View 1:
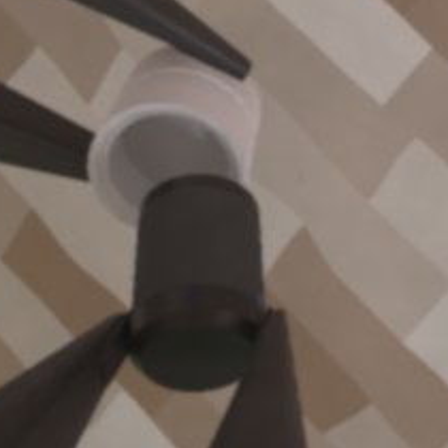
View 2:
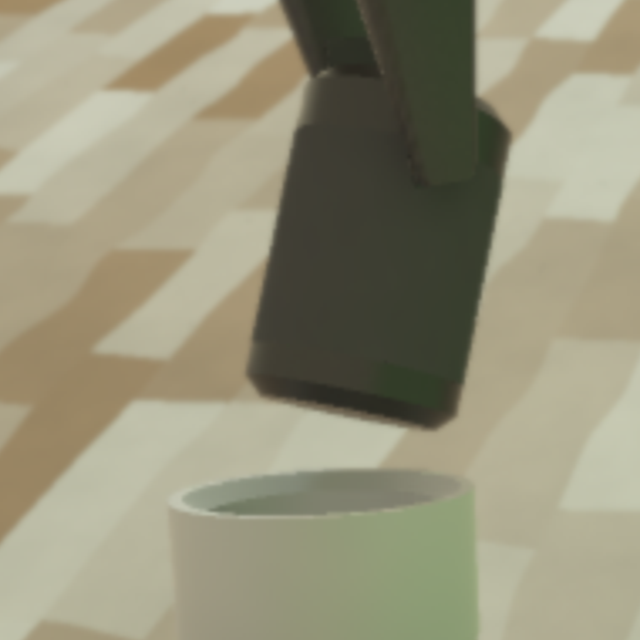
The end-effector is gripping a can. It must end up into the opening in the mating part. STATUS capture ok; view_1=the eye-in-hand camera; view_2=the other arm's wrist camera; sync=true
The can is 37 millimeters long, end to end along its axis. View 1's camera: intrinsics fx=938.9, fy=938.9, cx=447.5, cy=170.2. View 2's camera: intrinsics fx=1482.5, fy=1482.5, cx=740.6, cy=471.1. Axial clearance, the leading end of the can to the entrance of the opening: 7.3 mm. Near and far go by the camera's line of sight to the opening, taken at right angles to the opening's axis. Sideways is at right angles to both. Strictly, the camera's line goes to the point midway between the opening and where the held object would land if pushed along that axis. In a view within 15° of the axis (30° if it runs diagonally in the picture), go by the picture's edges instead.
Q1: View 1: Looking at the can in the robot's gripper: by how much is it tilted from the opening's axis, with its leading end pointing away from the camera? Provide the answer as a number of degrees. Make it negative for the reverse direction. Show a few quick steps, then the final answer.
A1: Leading end at (200, 209)
30 mm back along its center line: (199, 328)
If it were straight, that would be at (175, 297)
The difference has a component of 29.0 px away from the camera
At about 4.63 px/mm, that's 29.0 / 4.63 = 6.3 mm
Its tail end leans asin(6.3 / 30) = 12° that way, so its leading end points towards the camera
Final answer: -12

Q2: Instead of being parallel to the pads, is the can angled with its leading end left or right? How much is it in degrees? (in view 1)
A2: Left, 9 degrees

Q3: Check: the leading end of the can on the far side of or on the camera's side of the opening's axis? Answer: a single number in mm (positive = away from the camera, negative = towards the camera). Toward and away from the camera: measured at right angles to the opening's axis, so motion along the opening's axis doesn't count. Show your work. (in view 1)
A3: View 1: leading end at (200, 209), opening at (168, 173)
View 2: leading end at (349, 414), opening at (324, 490)
Let g be the gap along the axis, d the offset away from view 1's camera, and s the offset to the right in view 1
s ≈ 8.2 mm
In view 1 it looks 4.7 mm out along the axis: 0.5 g + 0.86 d - 0.04 s = 4.7
In view 2 it looks 8.4 mm out along the axis: 0.99 g - 0.03 d + 0.16 s = 8.4
Solving: g = 7.2 mm, d = 1.7 mm
Final answer: 1.7

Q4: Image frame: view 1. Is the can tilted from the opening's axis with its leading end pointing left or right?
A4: Left

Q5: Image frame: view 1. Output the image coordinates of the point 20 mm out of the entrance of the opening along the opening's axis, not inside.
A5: (149, 224)

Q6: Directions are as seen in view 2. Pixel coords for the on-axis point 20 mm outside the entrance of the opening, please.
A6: (314, 303)

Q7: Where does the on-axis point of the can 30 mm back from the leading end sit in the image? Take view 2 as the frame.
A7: (401, 154)

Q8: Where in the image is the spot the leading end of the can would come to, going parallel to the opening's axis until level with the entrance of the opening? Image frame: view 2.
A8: (352, 478)

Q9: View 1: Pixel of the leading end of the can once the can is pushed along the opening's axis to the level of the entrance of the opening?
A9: (205, 191)

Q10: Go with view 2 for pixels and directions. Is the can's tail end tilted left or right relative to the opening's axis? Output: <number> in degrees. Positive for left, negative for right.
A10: -14
